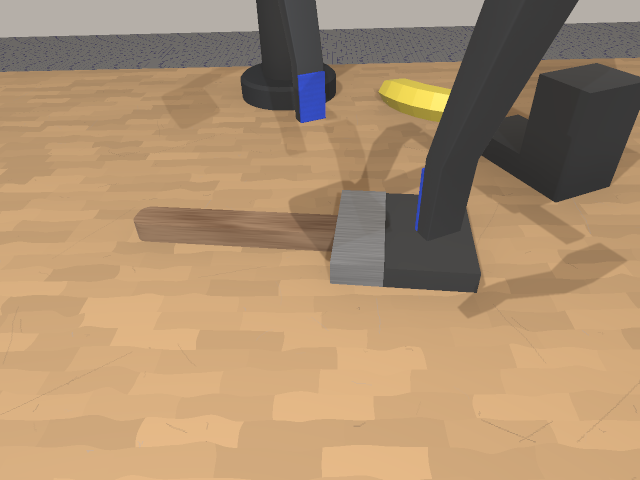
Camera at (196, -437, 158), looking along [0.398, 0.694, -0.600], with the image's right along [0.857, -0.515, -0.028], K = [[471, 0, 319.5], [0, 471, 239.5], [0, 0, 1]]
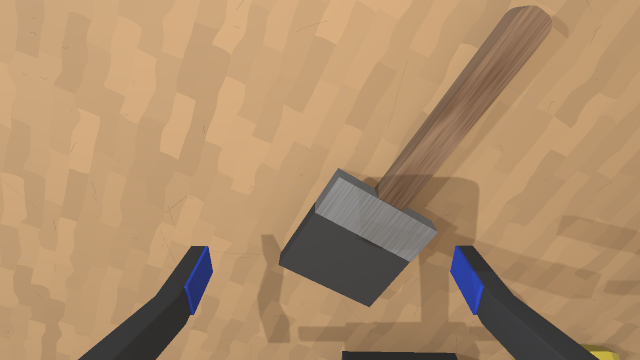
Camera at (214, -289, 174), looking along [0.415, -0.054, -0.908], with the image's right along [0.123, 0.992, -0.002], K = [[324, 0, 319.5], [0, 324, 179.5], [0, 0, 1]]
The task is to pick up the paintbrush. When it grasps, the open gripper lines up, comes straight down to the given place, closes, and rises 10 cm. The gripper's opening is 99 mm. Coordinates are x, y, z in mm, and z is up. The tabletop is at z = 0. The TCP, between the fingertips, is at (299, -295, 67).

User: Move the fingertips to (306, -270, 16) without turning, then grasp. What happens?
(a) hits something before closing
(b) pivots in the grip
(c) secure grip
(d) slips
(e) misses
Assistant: e

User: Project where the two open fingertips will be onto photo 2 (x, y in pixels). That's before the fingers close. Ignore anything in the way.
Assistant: (287, 206) and (464, 206)

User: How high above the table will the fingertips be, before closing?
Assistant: 16 mm

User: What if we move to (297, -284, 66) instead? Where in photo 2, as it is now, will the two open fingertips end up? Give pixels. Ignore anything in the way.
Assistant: (236, 251) and (479, 250)

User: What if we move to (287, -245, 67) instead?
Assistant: (330, 222) and (586, 221)
